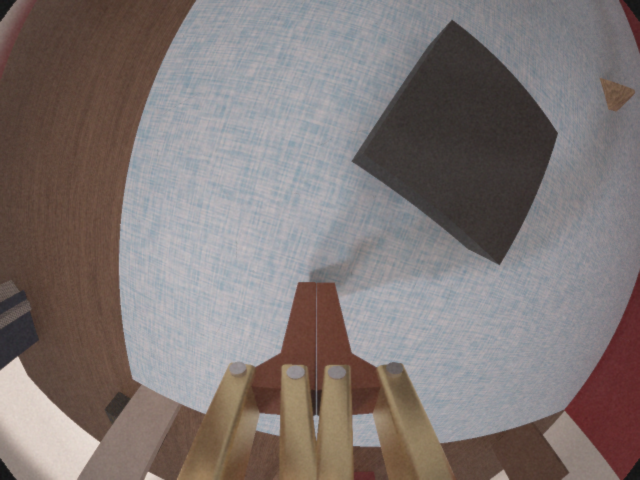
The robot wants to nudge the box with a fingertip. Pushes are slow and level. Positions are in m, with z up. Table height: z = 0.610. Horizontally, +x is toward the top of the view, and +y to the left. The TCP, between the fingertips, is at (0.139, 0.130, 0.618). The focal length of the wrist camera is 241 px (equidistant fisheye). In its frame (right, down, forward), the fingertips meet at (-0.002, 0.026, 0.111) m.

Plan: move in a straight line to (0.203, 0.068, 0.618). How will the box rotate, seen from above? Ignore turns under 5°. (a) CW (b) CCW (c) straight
c

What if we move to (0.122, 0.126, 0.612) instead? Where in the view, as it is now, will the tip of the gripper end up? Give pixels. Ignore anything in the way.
(325, 317)
